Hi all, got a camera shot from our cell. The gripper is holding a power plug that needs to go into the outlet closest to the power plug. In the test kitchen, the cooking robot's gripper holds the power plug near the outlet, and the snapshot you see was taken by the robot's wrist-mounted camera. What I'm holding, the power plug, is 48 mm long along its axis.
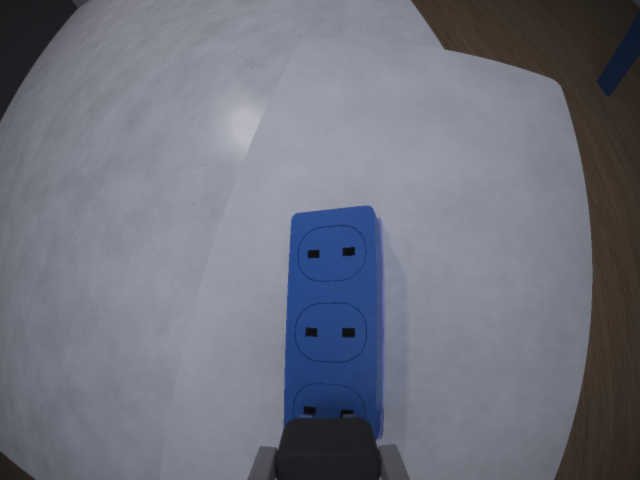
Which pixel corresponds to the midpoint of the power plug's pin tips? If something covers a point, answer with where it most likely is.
(327, 417)
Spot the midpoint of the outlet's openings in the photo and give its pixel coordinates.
(327, 412)
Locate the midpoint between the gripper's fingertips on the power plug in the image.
(327, 457)
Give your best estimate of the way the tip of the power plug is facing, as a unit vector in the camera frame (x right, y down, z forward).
[0.02, 0.08, 1.00]
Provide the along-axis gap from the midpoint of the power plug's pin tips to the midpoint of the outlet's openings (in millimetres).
14.8 mm
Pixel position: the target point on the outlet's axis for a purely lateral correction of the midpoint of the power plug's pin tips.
(319, 418)
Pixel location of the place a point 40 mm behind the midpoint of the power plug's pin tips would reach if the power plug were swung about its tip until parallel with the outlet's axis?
(297, 441)
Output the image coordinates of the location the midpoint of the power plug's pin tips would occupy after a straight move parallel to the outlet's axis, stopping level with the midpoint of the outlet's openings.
(335, 411)
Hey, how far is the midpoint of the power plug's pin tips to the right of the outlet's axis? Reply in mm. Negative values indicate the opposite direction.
+4.3
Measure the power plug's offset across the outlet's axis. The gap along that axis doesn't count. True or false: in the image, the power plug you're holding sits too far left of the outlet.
False
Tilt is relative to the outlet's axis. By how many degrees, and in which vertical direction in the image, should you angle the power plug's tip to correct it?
14° down
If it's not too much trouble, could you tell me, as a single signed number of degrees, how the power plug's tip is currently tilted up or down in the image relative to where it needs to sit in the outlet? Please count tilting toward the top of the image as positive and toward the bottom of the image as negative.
+14°
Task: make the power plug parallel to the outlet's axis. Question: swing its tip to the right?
Yes
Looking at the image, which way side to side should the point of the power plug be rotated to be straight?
Right
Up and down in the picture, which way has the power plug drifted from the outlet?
Up
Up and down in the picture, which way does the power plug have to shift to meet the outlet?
Down
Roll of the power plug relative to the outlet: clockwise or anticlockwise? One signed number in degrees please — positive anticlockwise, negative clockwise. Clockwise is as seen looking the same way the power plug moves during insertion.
0
